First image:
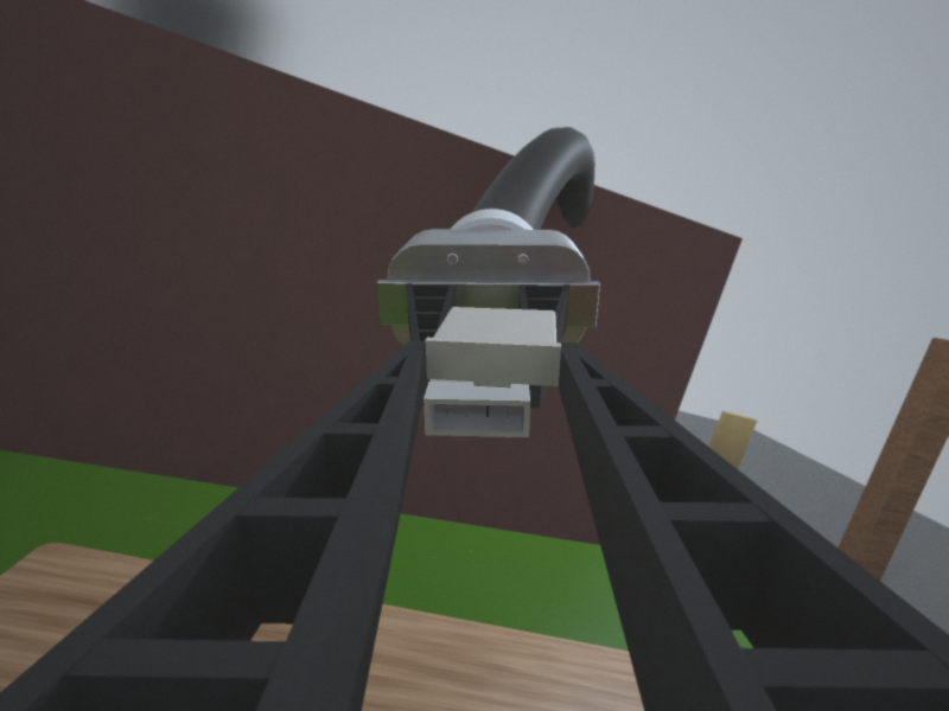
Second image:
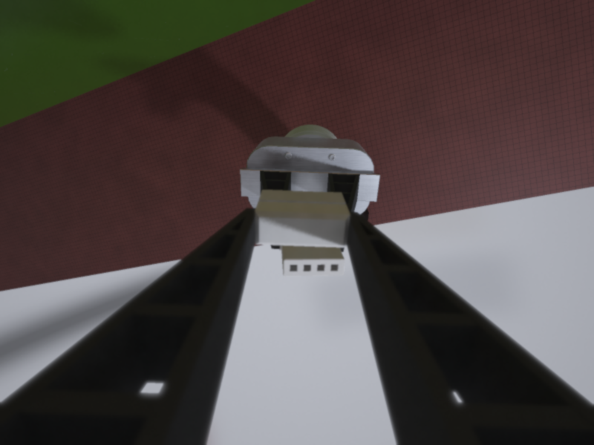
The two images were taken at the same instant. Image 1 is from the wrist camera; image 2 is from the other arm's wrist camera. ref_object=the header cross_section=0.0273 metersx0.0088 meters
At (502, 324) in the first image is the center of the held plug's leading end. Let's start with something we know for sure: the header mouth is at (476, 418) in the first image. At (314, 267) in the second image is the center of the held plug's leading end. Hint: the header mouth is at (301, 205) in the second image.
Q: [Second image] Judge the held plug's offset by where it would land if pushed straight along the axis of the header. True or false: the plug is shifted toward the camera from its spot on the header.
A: False

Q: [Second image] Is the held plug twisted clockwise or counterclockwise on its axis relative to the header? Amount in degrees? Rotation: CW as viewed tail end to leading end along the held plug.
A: 0 degrees

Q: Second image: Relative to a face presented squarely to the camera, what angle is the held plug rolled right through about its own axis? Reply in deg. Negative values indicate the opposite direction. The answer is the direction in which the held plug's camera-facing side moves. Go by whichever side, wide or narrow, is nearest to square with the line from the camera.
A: +15

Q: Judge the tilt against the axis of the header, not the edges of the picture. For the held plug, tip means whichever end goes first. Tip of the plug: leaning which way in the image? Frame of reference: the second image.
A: Right
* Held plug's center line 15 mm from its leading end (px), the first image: (497, 344)
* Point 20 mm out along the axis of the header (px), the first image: (473, 457)
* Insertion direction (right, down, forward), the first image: [0.05, -0.38, 0.92]
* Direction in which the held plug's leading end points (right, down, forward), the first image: [0.13, -0.37, 0.92]
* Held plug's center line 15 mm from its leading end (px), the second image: (310, 251)
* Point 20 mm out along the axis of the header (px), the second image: (301, 190)
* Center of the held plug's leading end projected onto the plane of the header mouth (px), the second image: (314, 271)
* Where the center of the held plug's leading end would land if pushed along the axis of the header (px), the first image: (502, 320)
